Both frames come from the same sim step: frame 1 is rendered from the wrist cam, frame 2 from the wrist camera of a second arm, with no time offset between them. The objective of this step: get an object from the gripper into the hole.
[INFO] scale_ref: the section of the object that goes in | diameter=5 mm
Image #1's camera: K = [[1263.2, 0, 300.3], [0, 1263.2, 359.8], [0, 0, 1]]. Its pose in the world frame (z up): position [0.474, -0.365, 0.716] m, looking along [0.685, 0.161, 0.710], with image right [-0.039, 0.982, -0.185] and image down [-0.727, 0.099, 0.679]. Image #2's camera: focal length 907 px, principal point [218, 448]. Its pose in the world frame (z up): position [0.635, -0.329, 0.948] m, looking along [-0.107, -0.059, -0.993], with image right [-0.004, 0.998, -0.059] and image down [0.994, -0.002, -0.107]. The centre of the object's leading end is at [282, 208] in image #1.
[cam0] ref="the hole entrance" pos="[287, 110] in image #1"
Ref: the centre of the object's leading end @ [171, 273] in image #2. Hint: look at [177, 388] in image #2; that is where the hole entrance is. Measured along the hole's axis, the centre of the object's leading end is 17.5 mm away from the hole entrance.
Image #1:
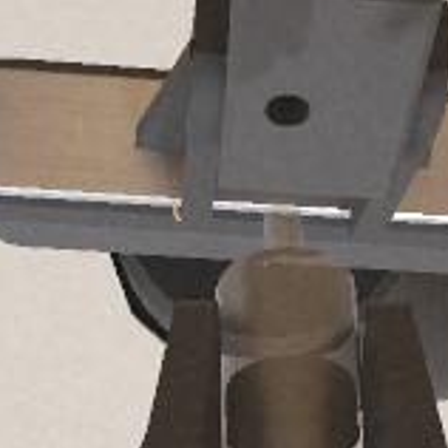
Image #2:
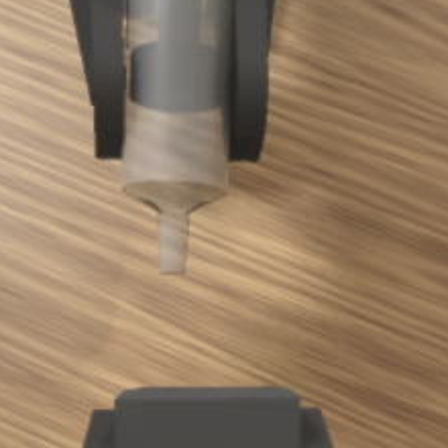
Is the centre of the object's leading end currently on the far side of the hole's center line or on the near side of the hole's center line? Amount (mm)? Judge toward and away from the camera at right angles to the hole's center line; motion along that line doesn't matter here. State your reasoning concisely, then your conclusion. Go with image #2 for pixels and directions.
Image #2: leading end at [171, 273], hole at [177, 388]
Image #1: leading end at [282, 208], hole at [287, 110]
Let g be the gap along the axis, d the offset away from image #2's camera, and s the offset to the right in image #2
s ≈ -0.7 mm
In image #2 it looks 17.5 mm out along the axis: 1.0 g + 0.01 d = 17.5
In image #1 it looks 11.7 mm out along the axis: 0.72 g - 0.69 d + 0.05 s = 11.7
Solving: g = 17.5 mm, d = 1.2 mm
Answer: Far side, 1.2 mm

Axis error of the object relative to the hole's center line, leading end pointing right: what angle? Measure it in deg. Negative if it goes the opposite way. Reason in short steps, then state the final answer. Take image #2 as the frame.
Leading end at [171, 273]
30 mm back along its center line: [178, 72]
If it were straight, that would be at [169, 71]
The difference has a component of 8.3 px right
At about 6.65 px/mm, that's 8.3 / 6.65 = 1.2 mm
Its back end leans asin(1.2 / 30) = 2° that way, so its leading end points left
Answer: -2

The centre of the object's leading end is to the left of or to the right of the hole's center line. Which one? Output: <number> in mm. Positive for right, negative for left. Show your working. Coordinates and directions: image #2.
Leading end at [171, 273], hole at [177, 388]
Gap along the axis ≈ 17.5 mm
Pushed straight in, it lands at [173, 388]
Its miss has a component of 4.8 px left
Scale that way ≈ 6.51 px/mm
Offset = 4.8 / 6.51 = 0.7 mm
Answer: -0.7

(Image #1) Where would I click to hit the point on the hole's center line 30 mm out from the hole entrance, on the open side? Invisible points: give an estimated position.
[287, 298]

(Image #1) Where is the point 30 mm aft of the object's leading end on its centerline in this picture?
[292, 421]

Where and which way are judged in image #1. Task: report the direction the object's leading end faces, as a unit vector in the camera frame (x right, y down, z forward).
[-0.05, -0.84, 0.54]

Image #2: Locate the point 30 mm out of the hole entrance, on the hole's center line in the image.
[175, 188]

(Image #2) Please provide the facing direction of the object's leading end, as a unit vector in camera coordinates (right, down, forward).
[-0.03, 1.00, 0.07]

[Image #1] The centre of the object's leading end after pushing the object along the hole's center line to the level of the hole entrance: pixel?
[282, 104]

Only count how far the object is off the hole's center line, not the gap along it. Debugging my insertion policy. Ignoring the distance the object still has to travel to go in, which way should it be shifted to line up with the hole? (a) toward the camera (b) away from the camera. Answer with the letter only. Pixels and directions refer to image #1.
b
